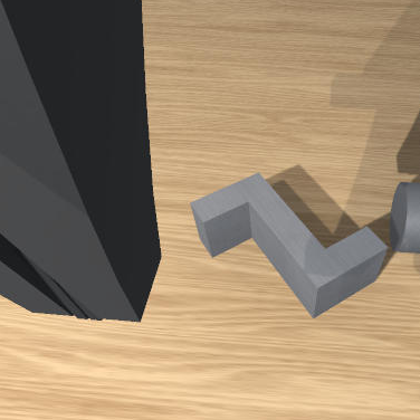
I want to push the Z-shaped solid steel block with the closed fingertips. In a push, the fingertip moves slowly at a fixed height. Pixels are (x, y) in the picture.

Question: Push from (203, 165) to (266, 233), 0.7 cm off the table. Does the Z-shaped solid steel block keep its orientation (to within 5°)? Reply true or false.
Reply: true
